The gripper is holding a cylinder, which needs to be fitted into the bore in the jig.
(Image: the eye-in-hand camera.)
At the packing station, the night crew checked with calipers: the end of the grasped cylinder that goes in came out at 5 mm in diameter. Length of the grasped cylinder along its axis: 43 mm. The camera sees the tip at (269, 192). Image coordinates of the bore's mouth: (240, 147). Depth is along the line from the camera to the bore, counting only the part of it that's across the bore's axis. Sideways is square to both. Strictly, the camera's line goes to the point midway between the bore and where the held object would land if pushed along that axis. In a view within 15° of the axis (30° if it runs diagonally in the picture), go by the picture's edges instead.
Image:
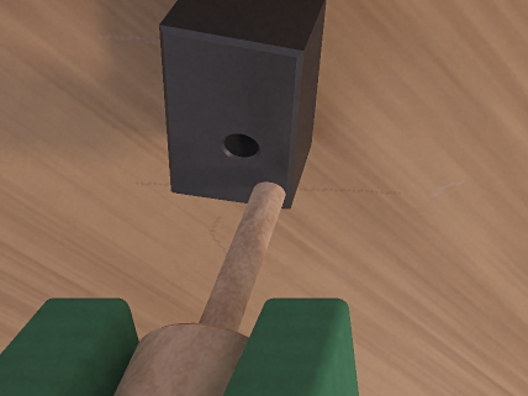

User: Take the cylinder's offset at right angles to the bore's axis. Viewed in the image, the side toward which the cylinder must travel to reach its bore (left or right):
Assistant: Left
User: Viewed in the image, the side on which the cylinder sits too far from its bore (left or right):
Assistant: Right
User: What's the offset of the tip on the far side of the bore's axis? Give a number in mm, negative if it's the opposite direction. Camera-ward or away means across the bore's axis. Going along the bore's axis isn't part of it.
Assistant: 4.1
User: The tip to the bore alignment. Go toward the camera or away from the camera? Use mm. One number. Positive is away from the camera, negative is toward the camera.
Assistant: -4.1
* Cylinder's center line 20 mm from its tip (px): (224, 311)
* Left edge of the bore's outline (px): (223, 142)
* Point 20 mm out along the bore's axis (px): (190, 258)
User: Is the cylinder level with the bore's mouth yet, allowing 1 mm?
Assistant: No
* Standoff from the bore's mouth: 3.4 mm
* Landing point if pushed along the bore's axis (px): (275, 176)
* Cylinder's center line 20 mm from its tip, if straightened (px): (225, 310)
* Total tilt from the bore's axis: 0.6 degrees
